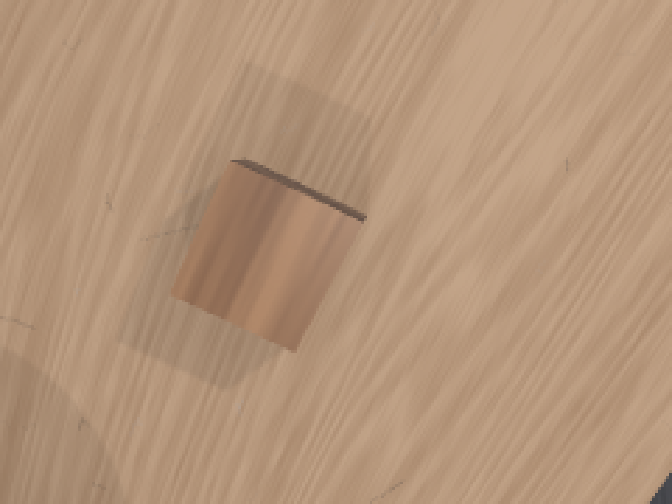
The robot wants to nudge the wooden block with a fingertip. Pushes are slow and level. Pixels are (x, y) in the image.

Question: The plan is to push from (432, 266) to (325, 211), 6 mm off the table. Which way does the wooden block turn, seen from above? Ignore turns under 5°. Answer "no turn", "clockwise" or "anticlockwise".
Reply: anticlockwise
